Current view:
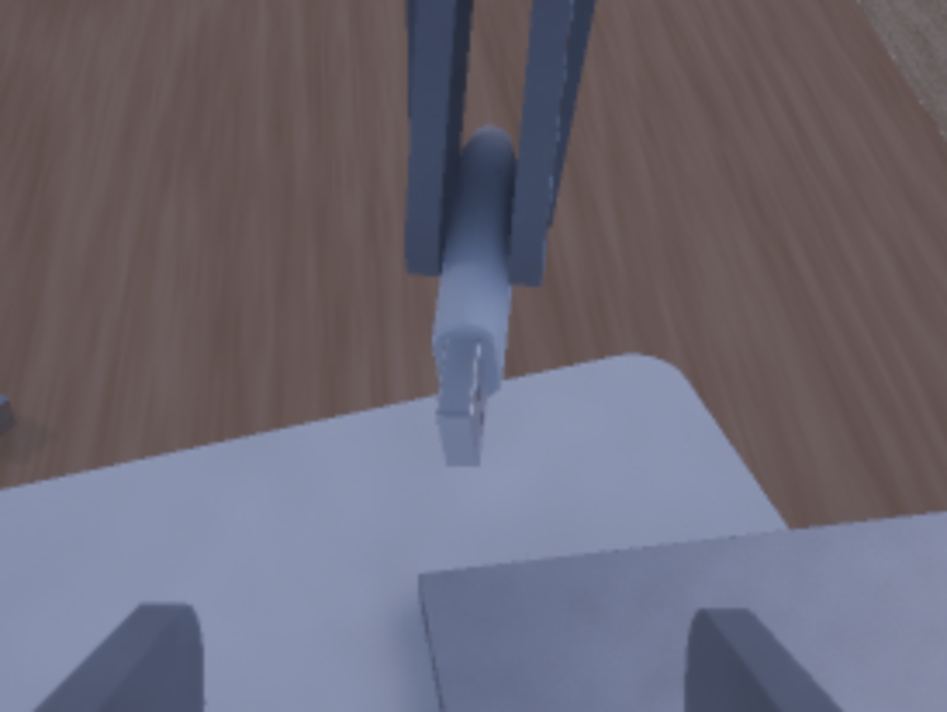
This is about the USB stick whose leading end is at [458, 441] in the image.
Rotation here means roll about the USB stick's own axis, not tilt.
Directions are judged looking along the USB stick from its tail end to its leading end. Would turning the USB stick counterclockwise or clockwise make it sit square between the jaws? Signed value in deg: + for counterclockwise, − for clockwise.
6
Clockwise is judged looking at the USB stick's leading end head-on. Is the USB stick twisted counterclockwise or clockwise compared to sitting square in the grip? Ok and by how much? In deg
Counterclockwise, 6°
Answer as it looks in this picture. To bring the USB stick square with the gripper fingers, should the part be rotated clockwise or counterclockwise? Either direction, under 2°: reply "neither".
Clockwise
